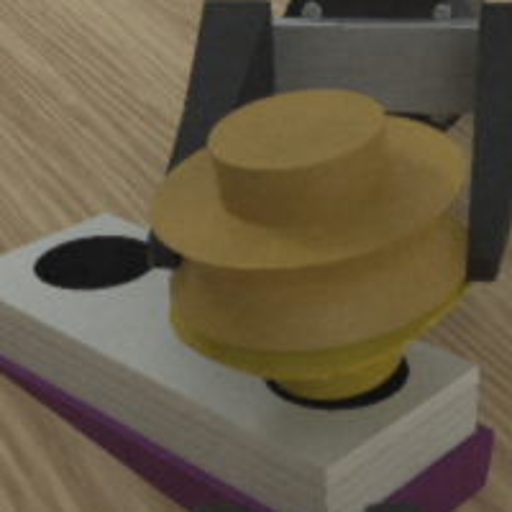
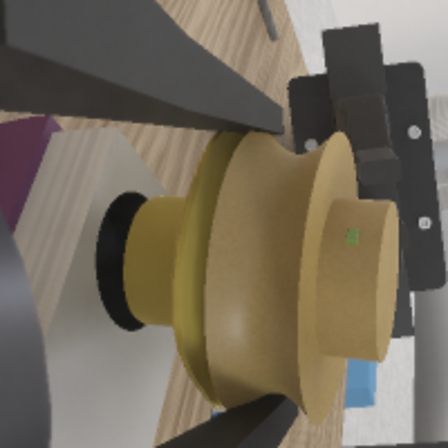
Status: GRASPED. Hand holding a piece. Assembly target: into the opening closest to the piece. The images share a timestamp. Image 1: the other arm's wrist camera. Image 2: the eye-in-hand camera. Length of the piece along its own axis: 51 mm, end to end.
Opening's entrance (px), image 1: [335, 369]
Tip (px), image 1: [335, 358]
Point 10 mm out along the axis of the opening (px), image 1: [334, 326]
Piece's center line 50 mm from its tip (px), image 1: [296, 131]
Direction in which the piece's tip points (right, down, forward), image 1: [0.15, 0.81, 0.56]
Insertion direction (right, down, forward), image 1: [0.03, 0.87, 0.50]
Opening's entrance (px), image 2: [134, 260]
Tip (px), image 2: [150, 259]
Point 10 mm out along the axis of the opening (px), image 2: [175, 259]
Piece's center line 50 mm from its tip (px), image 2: [384, 280]
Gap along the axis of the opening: 3 mm
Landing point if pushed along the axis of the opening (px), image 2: [136, 259]
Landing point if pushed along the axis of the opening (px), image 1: [335, 372]
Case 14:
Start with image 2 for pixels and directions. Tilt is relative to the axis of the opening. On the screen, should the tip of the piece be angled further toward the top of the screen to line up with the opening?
No
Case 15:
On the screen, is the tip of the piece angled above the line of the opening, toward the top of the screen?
Yes
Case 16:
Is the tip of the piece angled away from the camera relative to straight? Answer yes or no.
no
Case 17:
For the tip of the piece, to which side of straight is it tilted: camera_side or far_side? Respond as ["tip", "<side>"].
["tip", "camera_side"]
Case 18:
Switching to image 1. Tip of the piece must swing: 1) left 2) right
1
